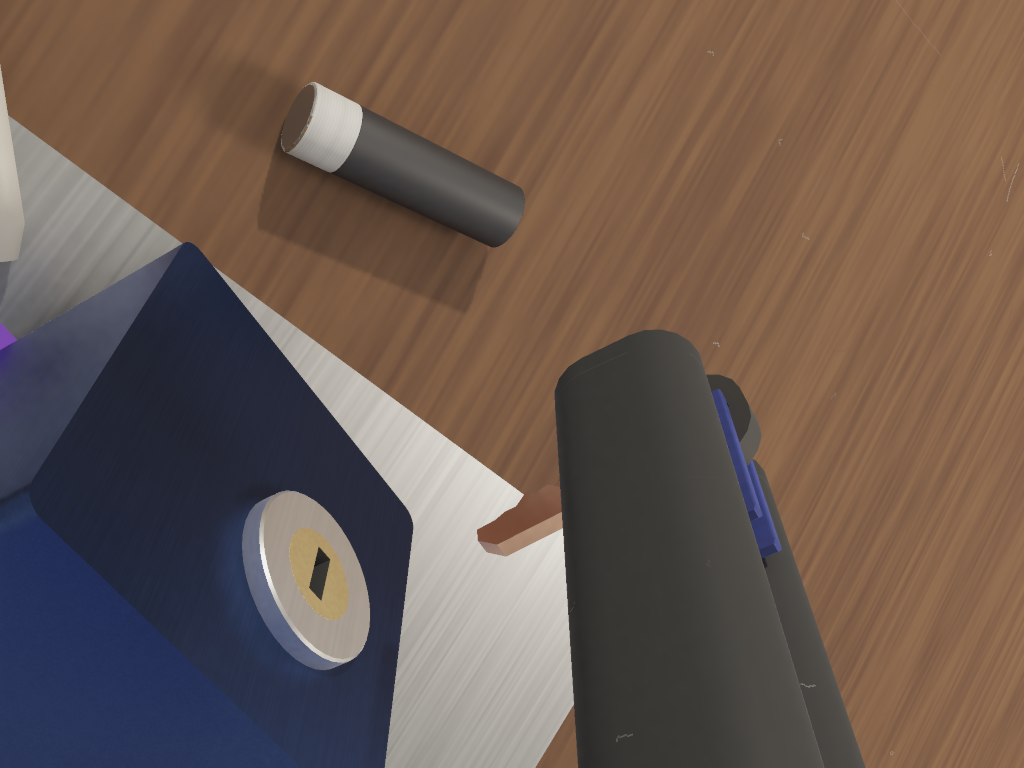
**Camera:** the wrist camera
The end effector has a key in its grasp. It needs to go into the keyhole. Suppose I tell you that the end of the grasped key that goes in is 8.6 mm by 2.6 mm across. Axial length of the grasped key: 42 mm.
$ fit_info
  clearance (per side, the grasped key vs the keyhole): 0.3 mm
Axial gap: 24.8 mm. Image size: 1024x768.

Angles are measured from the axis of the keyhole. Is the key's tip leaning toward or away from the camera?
It's leaning toward the camera.

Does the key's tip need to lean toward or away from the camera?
It needs to lean away from the camera.

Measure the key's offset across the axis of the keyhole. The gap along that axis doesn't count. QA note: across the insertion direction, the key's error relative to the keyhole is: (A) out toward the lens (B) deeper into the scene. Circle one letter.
B

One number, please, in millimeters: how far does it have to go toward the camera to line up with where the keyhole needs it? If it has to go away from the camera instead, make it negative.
+2.1 mm

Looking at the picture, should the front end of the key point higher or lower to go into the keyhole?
higher

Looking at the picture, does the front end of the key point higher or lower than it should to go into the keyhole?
lower

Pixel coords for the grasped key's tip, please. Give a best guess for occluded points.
[481, 541]

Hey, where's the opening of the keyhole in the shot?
[319, 573]

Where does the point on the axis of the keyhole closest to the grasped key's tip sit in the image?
[461, 508]

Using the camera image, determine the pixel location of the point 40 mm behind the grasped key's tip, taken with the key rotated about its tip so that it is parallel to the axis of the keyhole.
[738, 426]

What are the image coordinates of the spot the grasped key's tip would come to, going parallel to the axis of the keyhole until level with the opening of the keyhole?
[340, 604]
